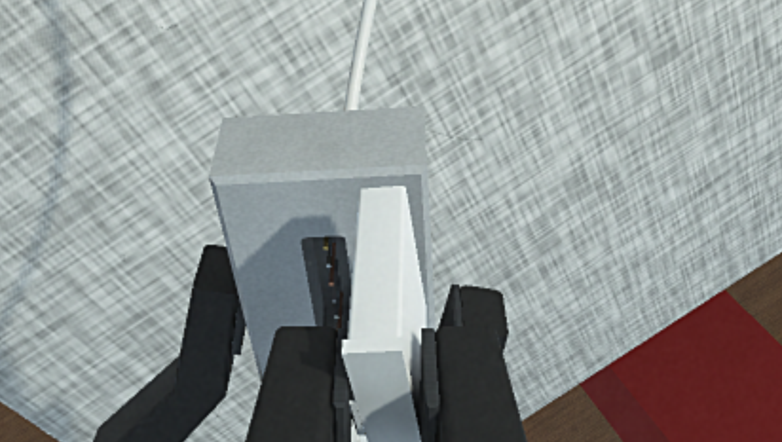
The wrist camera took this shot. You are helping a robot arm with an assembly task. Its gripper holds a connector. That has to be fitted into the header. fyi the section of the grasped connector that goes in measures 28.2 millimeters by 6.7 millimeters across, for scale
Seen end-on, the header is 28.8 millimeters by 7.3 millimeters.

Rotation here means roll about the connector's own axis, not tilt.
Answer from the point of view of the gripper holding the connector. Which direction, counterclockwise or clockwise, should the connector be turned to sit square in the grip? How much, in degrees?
Clockwise, 8 degrees

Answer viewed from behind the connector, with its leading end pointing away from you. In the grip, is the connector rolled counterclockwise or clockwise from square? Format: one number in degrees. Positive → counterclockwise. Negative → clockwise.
8

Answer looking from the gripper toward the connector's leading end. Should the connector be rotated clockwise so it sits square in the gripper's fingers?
Yes

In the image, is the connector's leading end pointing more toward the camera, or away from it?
Away
